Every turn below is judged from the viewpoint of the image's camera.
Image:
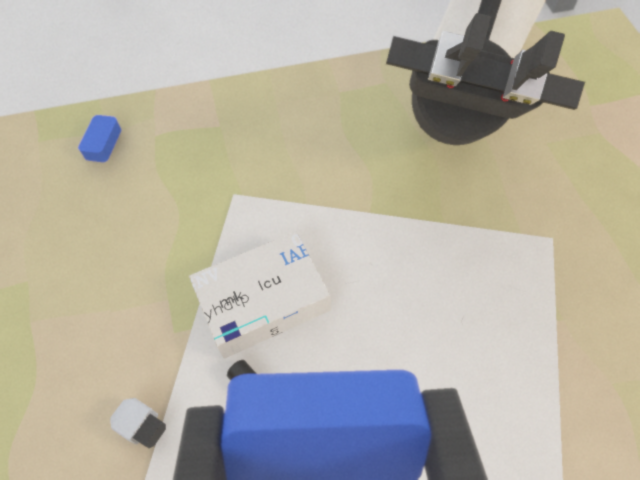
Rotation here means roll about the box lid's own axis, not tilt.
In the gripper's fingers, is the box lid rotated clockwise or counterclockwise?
Clockwise
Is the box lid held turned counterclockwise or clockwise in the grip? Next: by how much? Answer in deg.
Clockwise, 4 degrees
